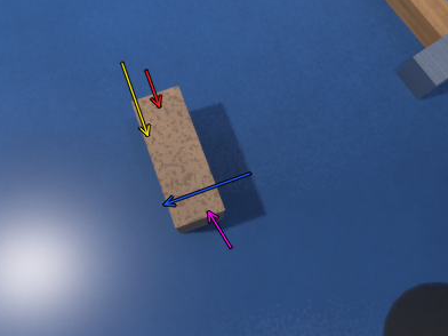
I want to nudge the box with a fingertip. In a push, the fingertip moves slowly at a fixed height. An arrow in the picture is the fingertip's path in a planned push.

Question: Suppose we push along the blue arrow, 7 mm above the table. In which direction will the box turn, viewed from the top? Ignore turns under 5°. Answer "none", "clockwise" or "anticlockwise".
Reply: clockwise
